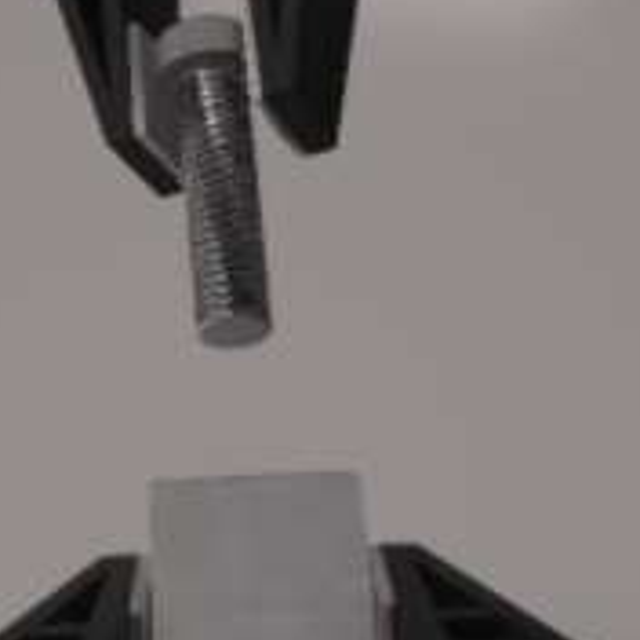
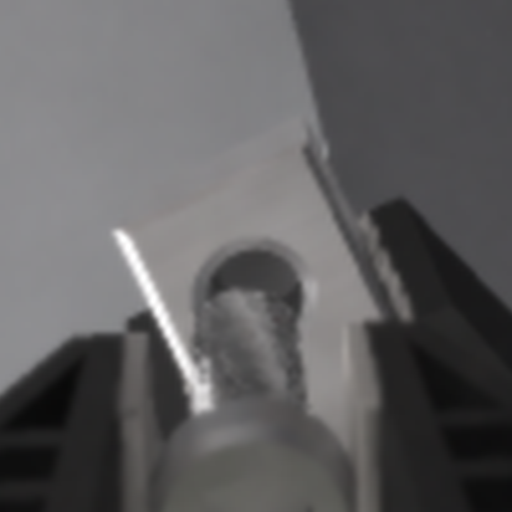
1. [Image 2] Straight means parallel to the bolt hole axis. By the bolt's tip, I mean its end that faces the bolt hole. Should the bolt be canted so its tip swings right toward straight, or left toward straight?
Right
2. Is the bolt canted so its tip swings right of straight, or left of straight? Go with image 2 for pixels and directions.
Left
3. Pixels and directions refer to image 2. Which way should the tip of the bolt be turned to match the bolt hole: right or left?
Right
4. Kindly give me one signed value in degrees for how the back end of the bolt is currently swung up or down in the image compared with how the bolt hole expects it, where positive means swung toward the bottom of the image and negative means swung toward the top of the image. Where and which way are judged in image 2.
+7°
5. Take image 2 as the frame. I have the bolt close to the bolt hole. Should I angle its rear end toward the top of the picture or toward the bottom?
Top
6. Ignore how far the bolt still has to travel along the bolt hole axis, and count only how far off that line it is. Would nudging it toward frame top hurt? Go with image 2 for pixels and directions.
Yes
